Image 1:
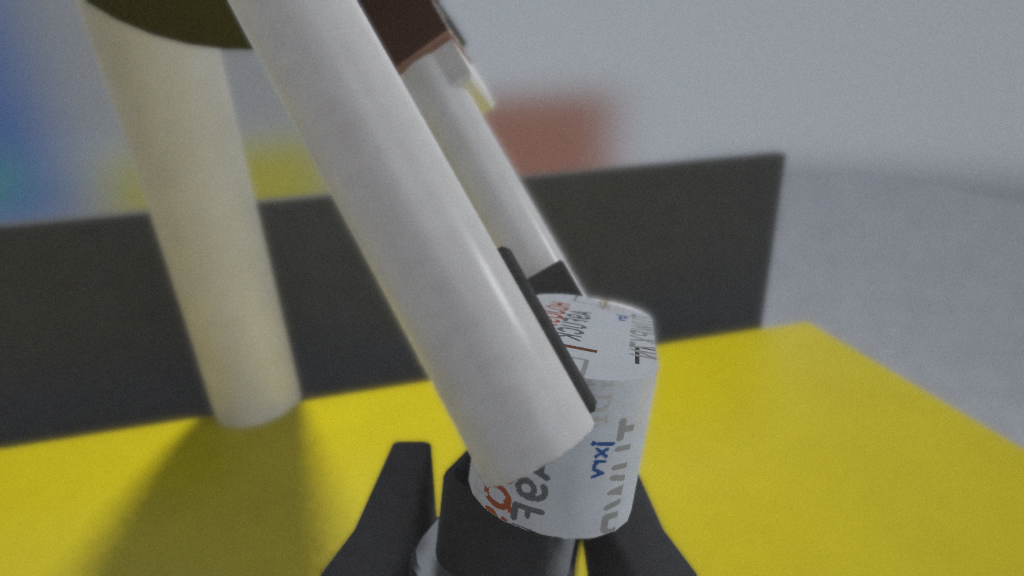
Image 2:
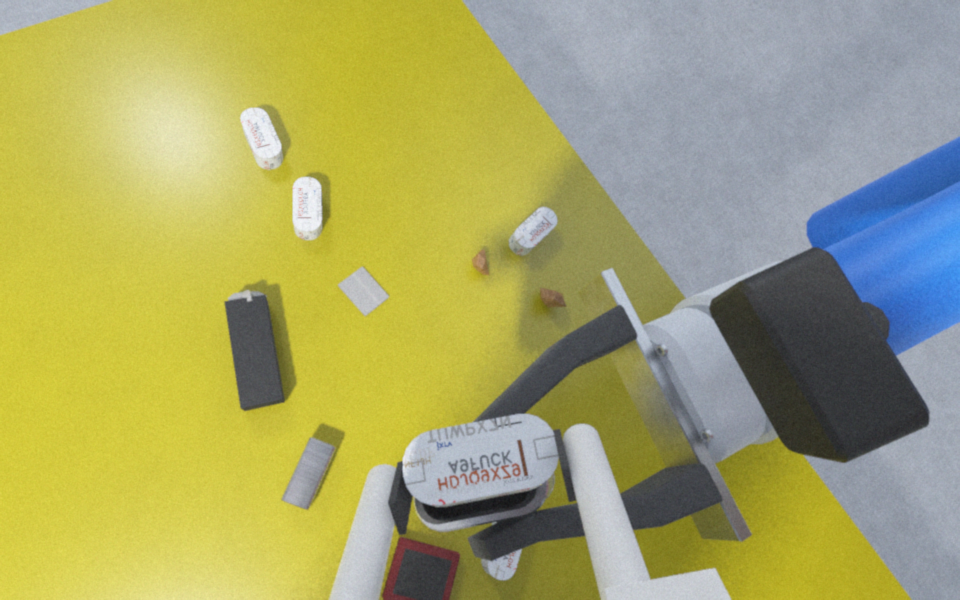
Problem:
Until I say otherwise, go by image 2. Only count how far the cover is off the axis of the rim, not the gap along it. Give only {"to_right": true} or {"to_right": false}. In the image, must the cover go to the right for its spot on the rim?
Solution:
{"to_right": false}
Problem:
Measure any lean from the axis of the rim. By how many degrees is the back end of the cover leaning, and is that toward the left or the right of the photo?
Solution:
8°, toward the right.
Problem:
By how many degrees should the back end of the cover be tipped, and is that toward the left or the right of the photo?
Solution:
8°, toward the left.
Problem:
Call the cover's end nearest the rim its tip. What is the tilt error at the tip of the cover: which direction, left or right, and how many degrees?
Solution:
Left, 8°
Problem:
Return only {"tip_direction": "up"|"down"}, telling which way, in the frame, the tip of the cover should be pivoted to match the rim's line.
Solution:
{"tip_direction": "up"}
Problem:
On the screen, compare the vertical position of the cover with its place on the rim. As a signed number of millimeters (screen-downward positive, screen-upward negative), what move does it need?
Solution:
+8.0 mm
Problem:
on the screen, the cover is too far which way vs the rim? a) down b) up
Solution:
b
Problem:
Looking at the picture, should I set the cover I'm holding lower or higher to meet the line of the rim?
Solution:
lower
